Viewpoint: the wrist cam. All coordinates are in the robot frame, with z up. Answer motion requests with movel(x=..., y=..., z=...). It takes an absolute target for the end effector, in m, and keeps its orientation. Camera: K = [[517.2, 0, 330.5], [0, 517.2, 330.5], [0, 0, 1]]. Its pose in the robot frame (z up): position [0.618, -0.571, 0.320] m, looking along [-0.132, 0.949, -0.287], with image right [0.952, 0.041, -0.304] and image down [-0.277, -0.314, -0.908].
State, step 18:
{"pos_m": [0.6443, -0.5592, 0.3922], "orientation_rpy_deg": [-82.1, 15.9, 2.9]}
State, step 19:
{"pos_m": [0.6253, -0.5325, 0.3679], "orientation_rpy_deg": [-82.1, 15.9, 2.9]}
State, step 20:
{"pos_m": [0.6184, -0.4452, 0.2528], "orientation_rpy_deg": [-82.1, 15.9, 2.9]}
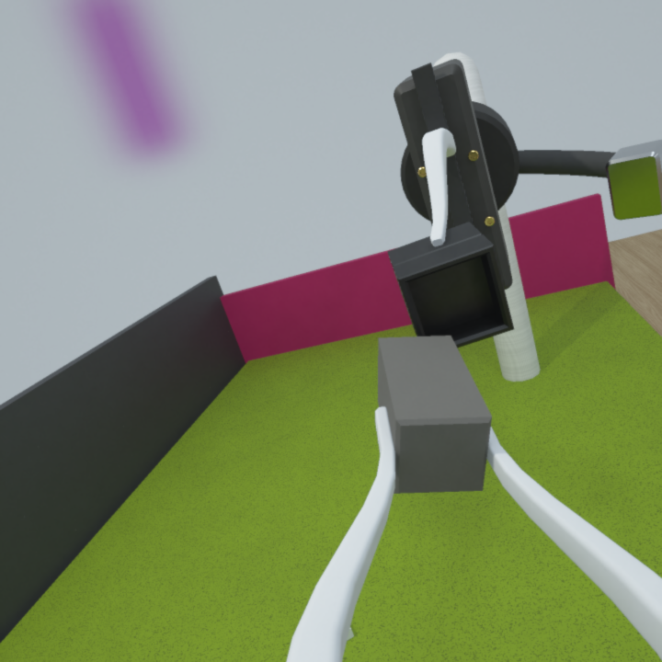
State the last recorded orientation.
[-82.1, 15.9, 2.9]

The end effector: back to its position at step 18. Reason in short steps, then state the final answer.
Now at [0.6184, -0.4452, 0.2528]
Move by [0.0259, -0.1140, 0.1394]
x: 0.6184 + 0.0259 = 0.6443
y: -0.4452 - 0.1140 = -0.5592
z: 0.2528 + 0.1394 = 0.3922
So: movel(x=0.6443, y=-0.5592, z=0.3922)
